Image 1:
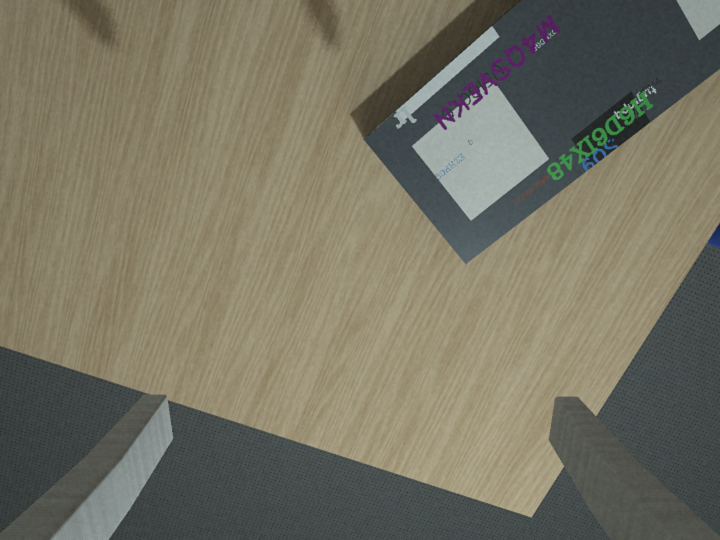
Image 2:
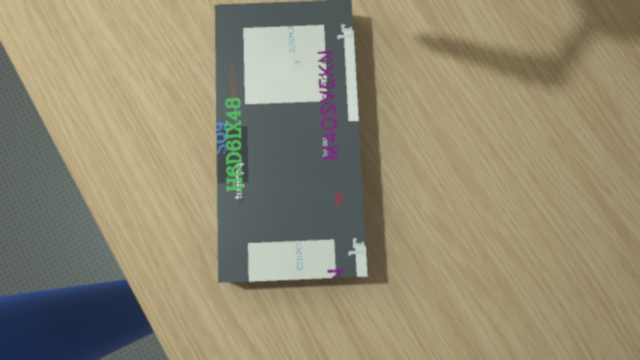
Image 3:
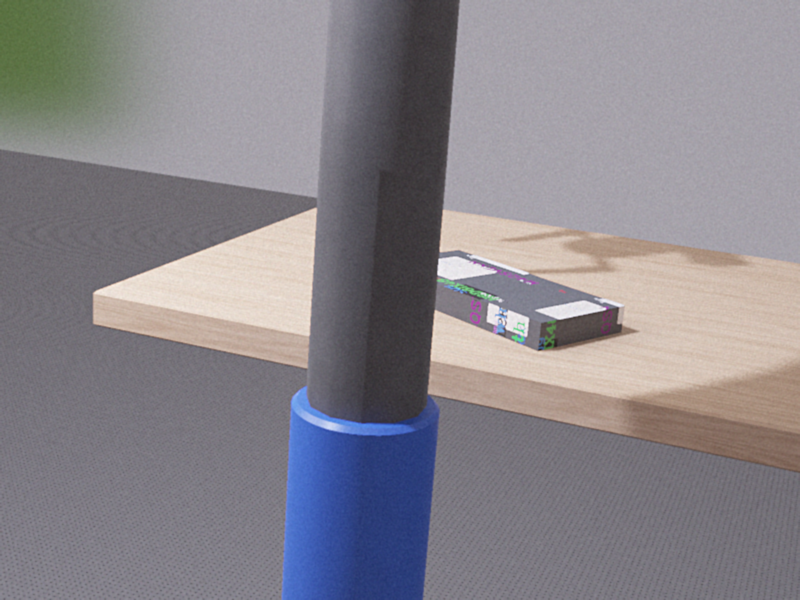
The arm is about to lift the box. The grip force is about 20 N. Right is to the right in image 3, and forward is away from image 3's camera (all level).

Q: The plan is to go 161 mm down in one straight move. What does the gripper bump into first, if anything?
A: Nothing
